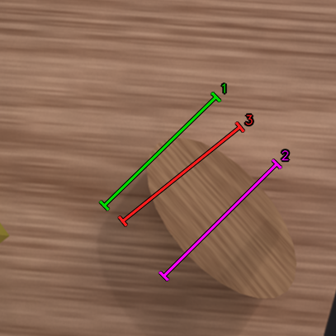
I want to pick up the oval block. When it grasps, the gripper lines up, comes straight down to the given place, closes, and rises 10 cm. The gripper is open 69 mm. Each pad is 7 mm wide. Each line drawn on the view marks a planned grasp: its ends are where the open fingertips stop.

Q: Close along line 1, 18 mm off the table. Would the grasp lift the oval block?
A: No.
